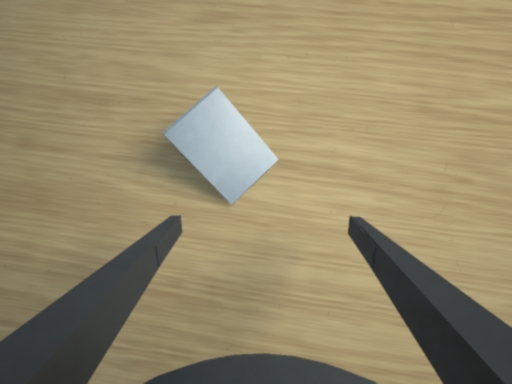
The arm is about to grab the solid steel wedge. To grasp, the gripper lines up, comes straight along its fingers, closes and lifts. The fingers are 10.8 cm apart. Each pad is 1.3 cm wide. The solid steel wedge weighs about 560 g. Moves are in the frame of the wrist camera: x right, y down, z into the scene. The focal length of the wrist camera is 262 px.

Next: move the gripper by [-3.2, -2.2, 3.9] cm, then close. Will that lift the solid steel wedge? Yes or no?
No
